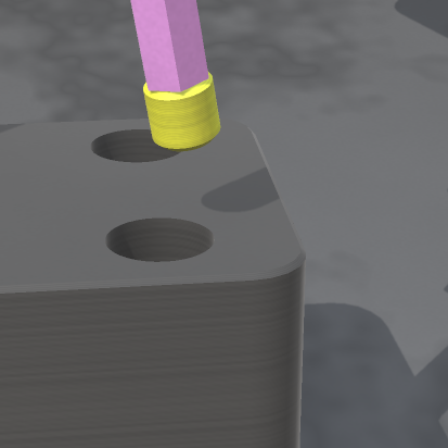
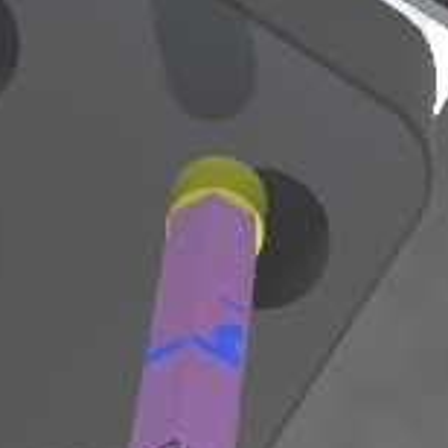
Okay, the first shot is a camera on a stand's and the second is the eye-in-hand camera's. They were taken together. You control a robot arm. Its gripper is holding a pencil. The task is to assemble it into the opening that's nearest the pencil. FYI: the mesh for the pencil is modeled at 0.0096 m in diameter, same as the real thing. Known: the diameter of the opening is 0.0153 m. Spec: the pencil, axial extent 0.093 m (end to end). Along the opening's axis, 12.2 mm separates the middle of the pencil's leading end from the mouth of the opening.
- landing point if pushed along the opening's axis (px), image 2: (229, 168)
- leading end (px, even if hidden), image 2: (219, 195)
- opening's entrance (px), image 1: (159, 239)
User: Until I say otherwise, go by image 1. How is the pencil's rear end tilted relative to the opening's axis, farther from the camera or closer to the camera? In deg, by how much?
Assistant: closer, 8.0°
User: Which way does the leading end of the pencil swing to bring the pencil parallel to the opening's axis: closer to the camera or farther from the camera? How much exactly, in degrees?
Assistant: closer, 8.0°
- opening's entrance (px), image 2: (259, 239)
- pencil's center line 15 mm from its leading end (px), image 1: (169, 38)
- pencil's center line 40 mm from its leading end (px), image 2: (191, 391)
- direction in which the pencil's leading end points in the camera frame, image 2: [-0.01, -0.58, 0.82]
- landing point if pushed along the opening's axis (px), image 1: (188, 219)
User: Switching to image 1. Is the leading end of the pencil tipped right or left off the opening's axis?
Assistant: right
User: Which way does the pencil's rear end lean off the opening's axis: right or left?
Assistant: left
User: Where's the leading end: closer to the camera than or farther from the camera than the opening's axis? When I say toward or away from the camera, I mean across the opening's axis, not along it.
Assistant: farther
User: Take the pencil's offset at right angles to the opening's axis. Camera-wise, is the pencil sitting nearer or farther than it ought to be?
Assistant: farther
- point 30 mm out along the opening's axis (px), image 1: (156, 25)
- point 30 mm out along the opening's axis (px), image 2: (237, 317)
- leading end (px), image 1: (187, 137)
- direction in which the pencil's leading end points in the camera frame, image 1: [0.15, 0.79, 0.60]
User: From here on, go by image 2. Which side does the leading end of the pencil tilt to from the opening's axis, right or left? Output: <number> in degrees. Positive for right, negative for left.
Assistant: -0.7
